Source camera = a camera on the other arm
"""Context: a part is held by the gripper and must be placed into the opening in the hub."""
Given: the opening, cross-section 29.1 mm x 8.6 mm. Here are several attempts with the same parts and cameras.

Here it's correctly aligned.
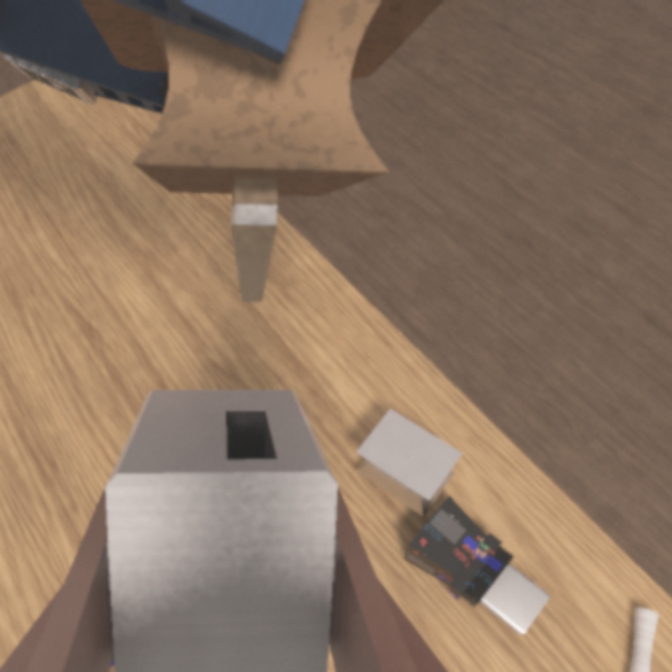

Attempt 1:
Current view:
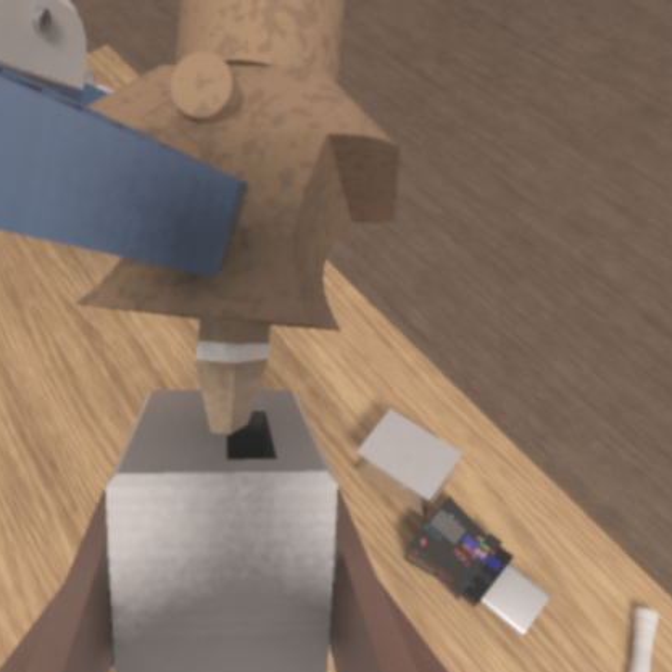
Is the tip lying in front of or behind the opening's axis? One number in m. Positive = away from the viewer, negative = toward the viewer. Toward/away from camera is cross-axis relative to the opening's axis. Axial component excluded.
-0.0048

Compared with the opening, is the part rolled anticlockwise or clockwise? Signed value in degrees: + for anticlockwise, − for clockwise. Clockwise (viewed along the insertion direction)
-16

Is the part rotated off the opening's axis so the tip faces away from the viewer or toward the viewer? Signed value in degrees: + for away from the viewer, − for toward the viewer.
-9

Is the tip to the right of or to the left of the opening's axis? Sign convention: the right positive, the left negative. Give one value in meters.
-0.0034

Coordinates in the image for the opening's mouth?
(248, 432)

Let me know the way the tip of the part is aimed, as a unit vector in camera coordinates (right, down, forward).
[-0.08, 0.99, 0.09]

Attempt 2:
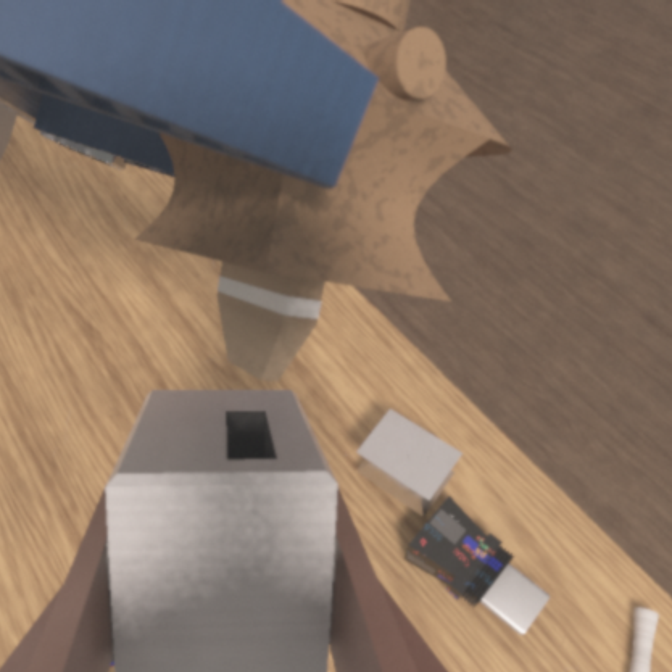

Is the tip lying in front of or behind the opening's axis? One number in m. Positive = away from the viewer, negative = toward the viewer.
-0.0005

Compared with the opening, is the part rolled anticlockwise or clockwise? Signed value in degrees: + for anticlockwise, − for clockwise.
24

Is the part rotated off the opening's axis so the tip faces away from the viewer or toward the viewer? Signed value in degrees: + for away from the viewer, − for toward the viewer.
-1

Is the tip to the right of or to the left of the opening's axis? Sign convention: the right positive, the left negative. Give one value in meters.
0.0005

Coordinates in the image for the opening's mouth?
(248, 432)

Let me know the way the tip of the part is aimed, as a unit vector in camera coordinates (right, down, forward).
[-0.17, 0.96, 0.22]
